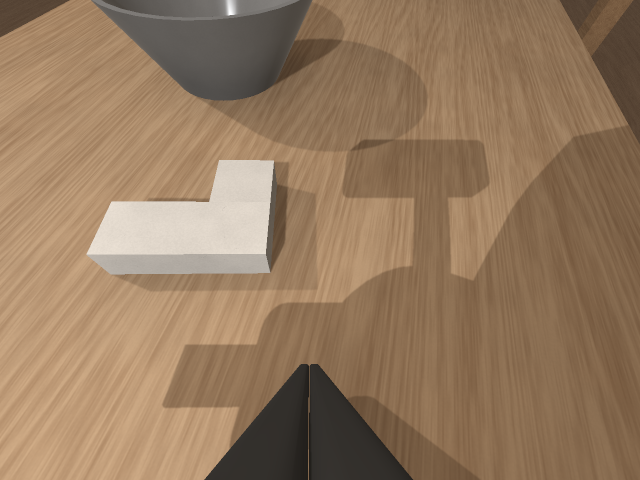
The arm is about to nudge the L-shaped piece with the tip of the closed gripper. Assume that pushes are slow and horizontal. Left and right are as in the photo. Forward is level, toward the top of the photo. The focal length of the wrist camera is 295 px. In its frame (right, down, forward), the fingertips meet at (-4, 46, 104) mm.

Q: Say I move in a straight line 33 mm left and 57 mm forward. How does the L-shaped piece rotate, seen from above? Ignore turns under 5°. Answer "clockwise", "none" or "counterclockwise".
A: counterclockwise

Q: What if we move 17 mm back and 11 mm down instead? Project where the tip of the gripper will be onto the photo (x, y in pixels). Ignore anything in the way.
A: (308, 429)

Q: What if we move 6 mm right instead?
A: (325, 371)
